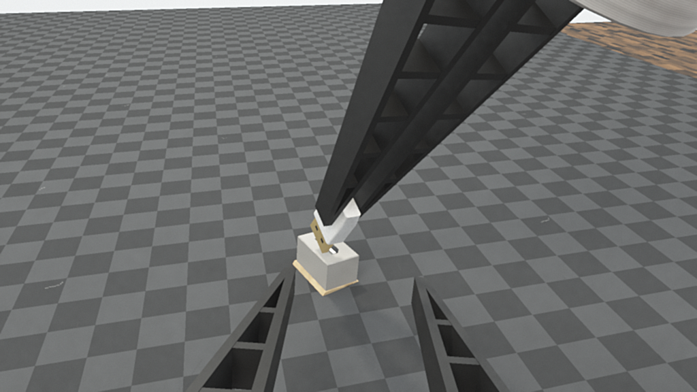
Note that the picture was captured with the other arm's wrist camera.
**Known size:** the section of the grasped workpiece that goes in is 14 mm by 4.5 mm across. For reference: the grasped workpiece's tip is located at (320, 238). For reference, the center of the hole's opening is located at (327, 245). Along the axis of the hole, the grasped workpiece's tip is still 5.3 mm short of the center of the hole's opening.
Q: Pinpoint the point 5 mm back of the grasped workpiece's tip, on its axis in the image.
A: (324, 232)
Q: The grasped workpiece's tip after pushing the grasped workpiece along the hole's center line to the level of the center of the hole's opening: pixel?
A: (319, 249)
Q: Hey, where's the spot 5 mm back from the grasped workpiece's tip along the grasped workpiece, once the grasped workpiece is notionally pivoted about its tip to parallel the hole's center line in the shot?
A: (321, 228)
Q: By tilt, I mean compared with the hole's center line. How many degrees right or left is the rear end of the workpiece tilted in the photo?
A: 19° right.
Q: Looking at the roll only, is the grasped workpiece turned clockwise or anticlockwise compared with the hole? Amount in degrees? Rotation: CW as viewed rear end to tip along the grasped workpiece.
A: 2 deg clockwise
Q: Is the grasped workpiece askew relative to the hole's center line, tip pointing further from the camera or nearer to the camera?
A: Further
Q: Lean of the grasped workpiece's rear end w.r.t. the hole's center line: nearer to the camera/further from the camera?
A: Nearer
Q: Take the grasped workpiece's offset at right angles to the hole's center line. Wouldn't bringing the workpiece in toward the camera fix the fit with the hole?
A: No
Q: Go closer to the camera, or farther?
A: Farther.
